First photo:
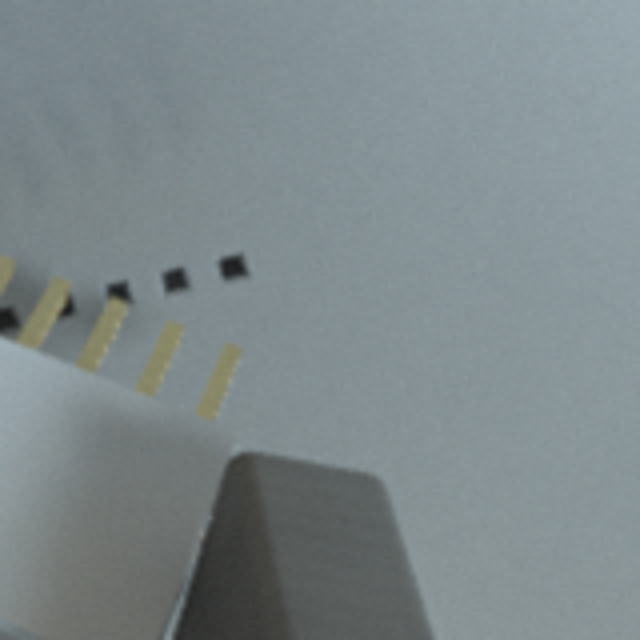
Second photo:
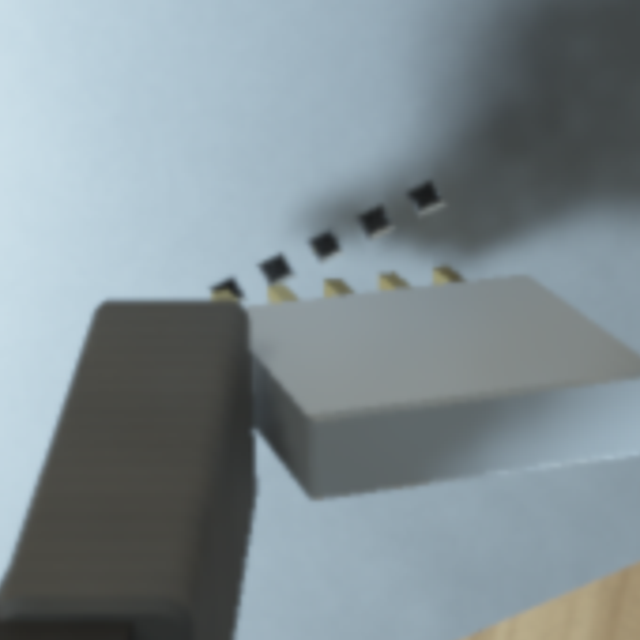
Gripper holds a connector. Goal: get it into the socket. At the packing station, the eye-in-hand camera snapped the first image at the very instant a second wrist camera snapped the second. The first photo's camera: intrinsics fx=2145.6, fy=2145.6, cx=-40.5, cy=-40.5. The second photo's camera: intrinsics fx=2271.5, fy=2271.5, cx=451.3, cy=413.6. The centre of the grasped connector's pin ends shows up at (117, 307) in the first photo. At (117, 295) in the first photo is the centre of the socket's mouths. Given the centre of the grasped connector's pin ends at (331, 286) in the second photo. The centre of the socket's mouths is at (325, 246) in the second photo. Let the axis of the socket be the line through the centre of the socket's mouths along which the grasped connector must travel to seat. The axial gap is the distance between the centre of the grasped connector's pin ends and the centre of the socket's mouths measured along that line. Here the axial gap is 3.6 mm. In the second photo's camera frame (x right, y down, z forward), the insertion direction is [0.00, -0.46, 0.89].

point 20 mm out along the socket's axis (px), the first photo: (144, 491)
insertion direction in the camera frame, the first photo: [0.00, -0.35, 0.94]
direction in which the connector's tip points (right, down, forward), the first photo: [0.34, -0.39, 0.85]
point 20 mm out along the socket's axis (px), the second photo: (307, 390)
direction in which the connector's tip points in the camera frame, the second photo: [-0.32, -0.31, 0.90]
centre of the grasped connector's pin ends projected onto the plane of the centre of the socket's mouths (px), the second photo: (334, 263)
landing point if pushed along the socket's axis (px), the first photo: (113, 277)
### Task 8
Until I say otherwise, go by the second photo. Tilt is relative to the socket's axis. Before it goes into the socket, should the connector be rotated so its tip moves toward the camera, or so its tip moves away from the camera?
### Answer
It should be rotated so its tip moves toward the camera.
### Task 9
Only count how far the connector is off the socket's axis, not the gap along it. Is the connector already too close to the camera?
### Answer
No
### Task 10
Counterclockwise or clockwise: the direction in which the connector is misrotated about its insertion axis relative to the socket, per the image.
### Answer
clockwise
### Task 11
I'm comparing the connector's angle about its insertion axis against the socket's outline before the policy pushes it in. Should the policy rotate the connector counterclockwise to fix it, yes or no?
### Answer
Yes.
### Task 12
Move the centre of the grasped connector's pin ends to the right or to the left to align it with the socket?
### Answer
left
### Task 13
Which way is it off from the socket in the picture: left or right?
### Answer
Right
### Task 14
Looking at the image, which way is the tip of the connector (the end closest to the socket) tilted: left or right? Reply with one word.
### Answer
left
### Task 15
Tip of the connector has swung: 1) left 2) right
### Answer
1
